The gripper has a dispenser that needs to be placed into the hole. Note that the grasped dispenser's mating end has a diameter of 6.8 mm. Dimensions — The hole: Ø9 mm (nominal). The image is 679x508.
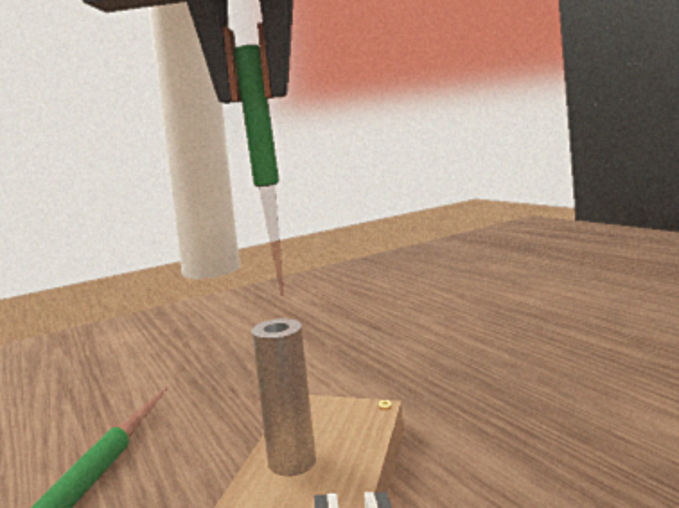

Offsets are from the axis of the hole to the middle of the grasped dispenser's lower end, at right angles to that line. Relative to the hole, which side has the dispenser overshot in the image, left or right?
Right
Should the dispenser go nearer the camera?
Yes
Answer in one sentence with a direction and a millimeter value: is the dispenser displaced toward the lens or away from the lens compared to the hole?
It is displaced 30.7 mm away from the lens.
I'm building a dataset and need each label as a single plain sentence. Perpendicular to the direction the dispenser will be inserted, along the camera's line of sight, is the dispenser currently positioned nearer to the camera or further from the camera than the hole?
It is positioned further from the camera.
